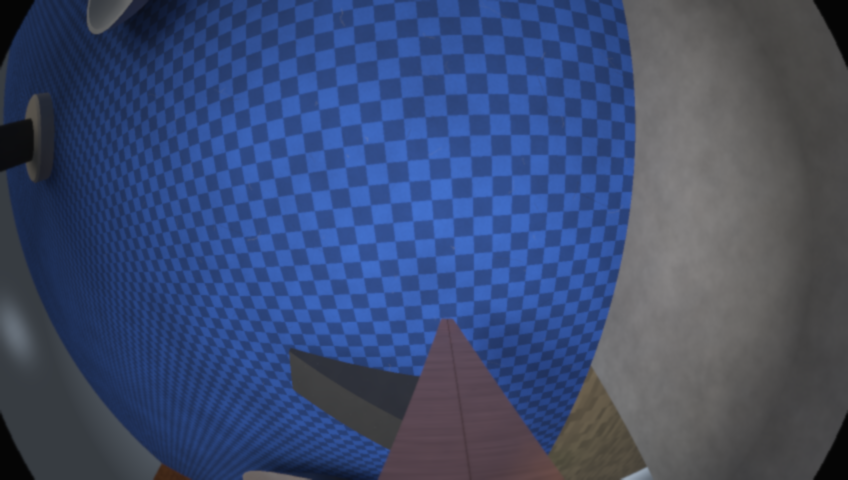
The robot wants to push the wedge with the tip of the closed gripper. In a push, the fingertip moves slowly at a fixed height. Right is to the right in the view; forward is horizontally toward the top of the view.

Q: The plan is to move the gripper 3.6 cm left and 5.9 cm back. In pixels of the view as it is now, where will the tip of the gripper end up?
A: [372, 408]

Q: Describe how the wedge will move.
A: It slides along with almost no turn.

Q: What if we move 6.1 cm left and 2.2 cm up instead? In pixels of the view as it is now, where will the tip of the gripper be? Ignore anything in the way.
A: [280, 356]

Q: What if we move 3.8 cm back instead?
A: [442, 385]

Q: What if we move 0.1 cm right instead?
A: [447, 325]

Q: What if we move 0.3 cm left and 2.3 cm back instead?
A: [438, 364]

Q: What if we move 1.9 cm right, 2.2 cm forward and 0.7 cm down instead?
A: [496, 268]
